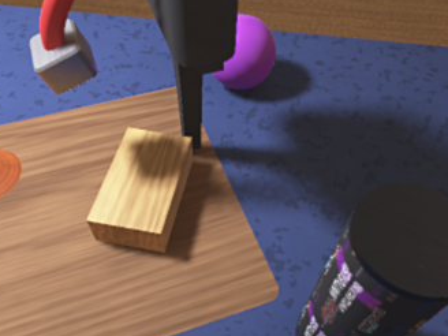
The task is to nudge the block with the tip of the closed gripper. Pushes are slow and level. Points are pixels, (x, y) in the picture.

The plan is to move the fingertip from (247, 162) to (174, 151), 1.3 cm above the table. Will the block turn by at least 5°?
Yes.
